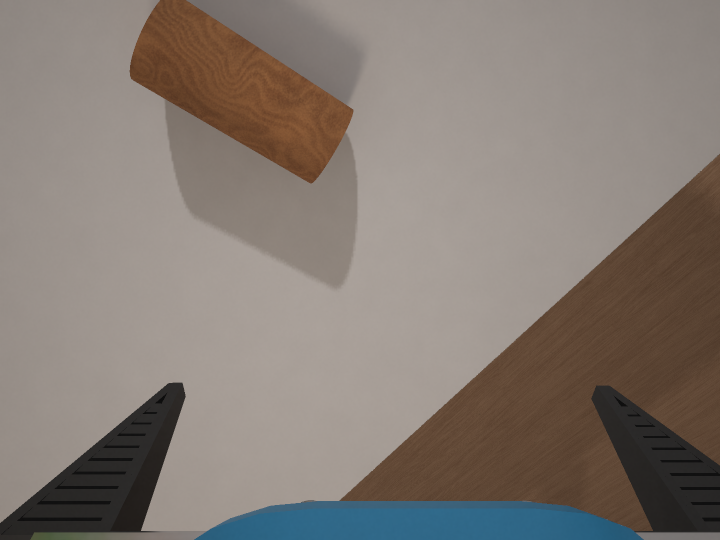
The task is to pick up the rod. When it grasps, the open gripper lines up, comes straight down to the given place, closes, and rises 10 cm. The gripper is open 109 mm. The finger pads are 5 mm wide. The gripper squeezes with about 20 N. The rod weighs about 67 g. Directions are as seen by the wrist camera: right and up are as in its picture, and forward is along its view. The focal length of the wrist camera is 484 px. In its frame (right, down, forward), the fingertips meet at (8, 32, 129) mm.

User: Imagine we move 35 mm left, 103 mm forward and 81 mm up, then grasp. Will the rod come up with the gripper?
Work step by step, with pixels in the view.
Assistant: Open fingertips: (189, 166) and (417, 169)
Their height above the table: 26 mm
Way in: clear.
The fingers overlap it by 13 mm from their tips.
They meet a corner or a slope.
That's too steep for friction to hold.
Answer: No
